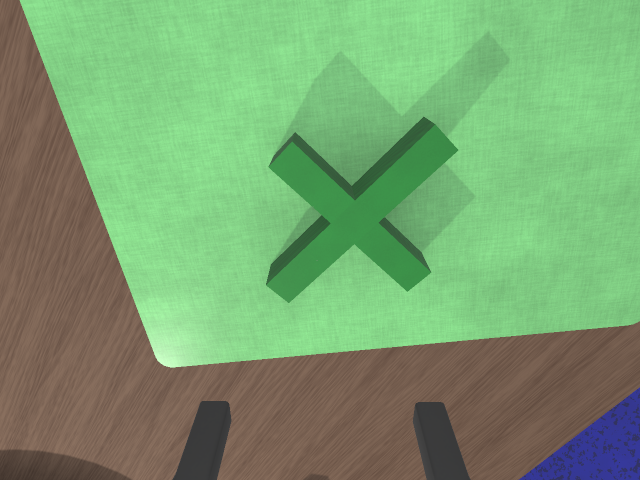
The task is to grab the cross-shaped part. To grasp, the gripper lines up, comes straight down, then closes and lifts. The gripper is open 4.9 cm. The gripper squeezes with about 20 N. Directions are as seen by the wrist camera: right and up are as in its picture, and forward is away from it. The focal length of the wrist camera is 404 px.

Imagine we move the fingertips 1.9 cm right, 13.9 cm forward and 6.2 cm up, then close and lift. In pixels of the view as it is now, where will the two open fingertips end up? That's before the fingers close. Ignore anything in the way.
(312, 213) and (392, 213)

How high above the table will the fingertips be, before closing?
0.9 cm

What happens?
It's held firmly, and lifts cleanly.

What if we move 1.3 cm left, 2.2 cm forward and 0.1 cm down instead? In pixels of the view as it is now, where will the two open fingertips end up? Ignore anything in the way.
(204, 384) and (355, 385)

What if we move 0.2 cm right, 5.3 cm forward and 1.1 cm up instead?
(266, 328) and (388, 329)

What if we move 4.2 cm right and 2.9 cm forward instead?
(374, 375) and (518, 375)

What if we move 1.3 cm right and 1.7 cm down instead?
(277, 475) and (460, 476)

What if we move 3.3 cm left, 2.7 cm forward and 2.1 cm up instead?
(151, 314) and (297, 314)

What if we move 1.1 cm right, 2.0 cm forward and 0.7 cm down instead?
(278, 405) and (432, 406)
